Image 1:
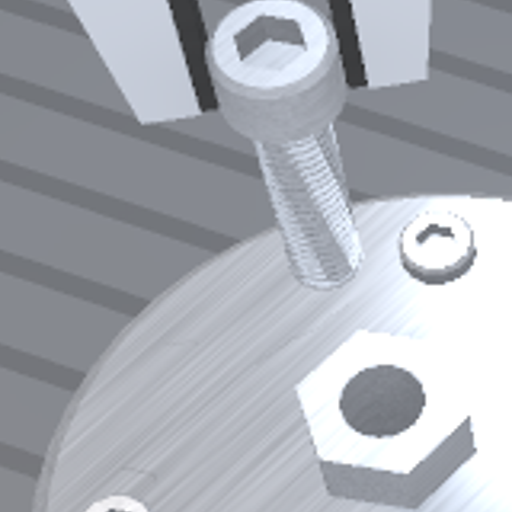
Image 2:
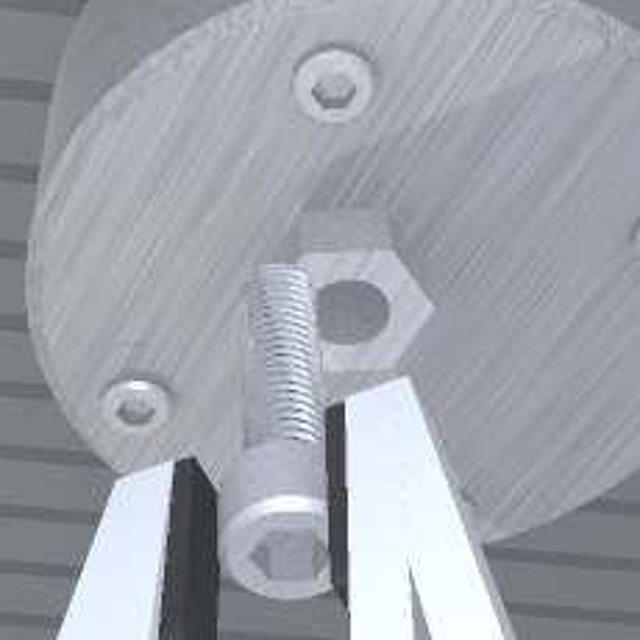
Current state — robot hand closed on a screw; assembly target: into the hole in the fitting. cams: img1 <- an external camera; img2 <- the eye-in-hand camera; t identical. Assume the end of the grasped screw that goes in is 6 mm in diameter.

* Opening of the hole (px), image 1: [382, 400]
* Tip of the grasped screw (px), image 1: [326, 261]
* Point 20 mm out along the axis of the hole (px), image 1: [349, 262]
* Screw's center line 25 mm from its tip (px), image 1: [275, 65]
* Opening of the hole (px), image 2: [348, 313]
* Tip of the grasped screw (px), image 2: [278, 292]
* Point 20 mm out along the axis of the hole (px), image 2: [366, 480]
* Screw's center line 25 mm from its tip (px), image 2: [290, 526]
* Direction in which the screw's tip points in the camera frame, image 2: [-0.02, -0.61, 0.79]
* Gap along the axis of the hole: 7 mm
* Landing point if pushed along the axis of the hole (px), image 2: [275, 238]
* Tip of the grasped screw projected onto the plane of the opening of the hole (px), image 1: [338, 309]

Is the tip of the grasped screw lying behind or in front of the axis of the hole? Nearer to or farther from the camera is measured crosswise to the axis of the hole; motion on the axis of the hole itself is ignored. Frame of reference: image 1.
Behind

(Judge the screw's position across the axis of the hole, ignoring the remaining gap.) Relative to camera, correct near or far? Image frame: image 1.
Near
